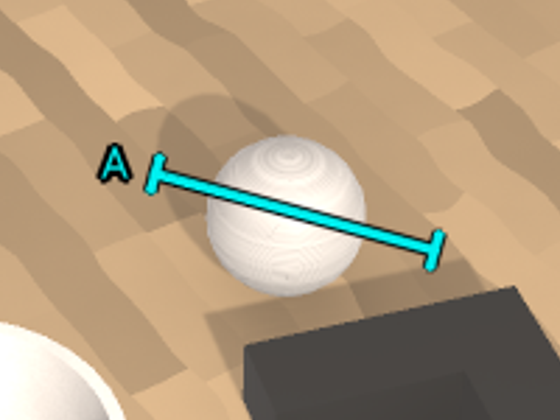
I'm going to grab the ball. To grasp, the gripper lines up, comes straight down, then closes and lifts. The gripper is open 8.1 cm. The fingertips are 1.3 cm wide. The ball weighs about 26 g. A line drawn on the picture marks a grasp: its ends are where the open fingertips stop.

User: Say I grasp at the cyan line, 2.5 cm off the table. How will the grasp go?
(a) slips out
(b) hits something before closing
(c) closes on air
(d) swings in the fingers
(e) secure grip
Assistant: e
